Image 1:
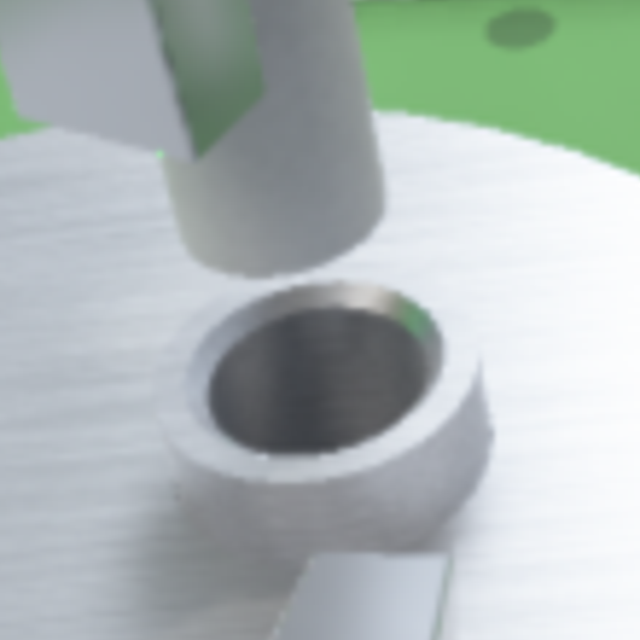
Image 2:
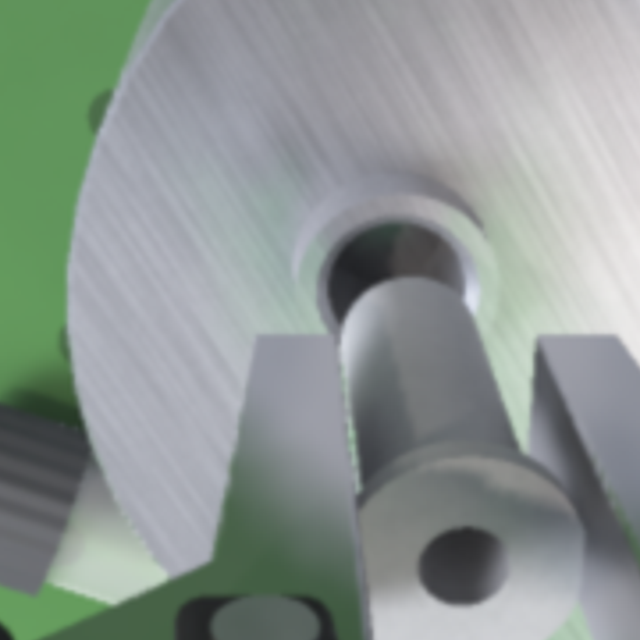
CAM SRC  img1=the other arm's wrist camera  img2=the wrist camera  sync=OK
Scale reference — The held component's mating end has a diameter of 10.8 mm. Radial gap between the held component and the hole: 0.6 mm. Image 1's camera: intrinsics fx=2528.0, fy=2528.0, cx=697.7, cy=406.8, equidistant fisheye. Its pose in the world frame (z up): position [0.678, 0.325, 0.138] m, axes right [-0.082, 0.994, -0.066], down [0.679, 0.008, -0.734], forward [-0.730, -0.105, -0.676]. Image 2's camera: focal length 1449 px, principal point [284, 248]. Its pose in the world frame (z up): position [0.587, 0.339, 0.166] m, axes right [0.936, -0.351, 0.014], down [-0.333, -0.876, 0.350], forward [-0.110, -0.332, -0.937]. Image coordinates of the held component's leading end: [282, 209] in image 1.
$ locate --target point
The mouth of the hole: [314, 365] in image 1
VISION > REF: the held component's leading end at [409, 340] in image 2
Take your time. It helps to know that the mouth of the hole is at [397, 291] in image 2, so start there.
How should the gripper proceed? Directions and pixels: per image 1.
It's lined up and straight, so guide it straight in.
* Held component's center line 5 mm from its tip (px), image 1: [264, 129]
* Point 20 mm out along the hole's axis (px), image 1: [247, 55]
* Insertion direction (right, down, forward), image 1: [0.07, 0.73, 0.68]
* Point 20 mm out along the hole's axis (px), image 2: [421, 395]
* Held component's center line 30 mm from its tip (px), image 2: [459, 548]
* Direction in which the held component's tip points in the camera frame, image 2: [-0.02, -0.35, 0.93]
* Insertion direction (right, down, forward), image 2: [-0.01, -0.35, 0.94]
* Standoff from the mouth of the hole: 11 mm
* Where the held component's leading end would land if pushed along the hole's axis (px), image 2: [397, 289]
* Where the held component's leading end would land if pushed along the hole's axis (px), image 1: [317, 366]
